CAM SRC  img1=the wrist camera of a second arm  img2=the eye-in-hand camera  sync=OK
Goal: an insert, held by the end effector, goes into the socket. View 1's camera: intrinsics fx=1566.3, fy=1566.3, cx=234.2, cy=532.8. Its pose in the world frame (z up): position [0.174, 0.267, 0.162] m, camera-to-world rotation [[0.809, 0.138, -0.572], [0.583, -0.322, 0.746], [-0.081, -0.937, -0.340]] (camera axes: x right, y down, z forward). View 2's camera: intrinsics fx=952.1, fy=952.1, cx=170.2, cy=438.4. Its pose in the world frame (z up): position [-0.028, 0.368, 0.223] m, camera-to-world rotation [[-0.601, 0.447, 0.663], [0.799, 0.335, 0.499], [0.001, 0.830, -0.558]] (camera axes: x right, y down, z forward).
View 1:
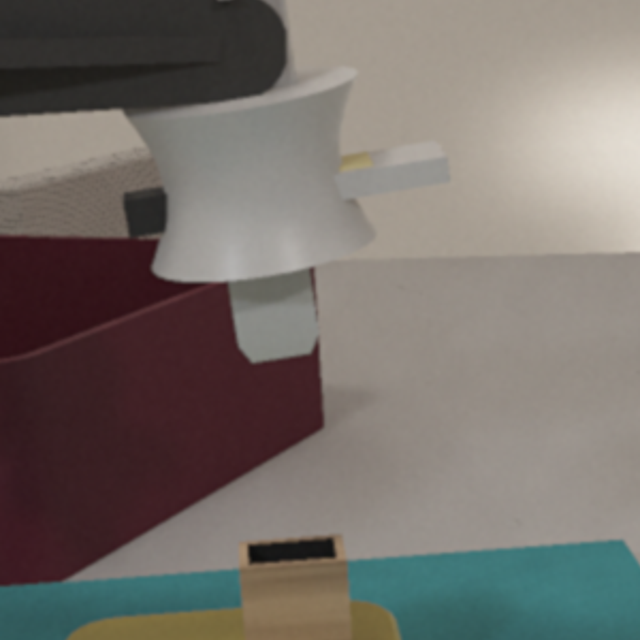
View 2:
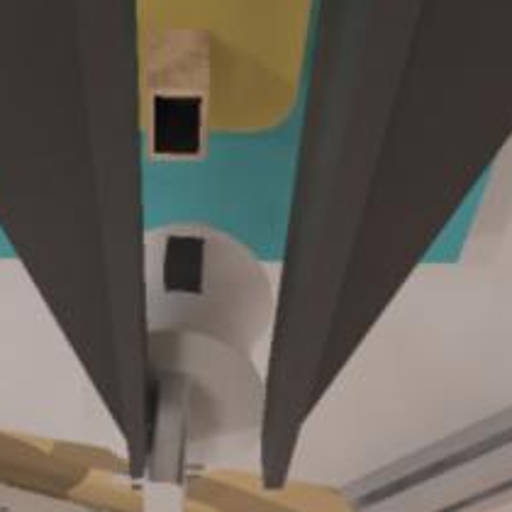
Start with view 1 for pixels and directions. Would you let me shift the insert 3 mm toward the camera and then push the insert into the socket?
No. Swing the insert's rear end 5 degrees right and 5 degrees away from the camera, pivoting on its tip. Then make that move, and push it straight in.
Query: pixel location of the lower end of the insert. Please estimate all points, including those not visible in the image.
(280, 352)
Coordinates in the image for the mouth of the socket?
(291, 551)
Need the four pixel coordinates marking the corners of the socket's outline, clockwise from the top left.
(247, 544), (333, 537), (337, 558), (248, 565)
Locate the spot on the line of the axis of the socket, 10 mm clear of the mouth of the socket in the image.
(286, 482)
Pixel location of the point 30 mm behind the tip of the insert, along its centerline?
(245, 128)
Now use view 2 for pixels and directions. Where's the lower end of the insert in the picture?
(193, 242)
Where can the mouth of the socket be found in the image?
(176, 125)
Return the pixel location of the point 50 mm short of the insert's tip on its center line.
(164, 501)
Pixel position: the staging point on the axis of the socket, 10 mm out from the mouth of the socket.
(177, 164)
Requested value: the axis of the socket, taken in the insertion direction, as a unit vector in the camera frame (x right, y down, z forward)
[0.00, -0.83, 0.56]
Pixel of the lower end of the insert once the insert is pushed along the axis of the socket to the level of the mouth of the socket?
(191, 128)
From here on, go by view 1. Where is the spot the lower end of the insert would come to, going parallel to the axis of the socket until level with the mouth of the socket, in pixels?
(294, 544)
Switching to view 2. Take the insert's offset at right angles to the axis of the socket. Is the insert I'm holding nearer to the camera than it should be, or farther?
It's farther than it should be.
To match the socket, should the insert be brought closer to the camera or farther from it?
Closer
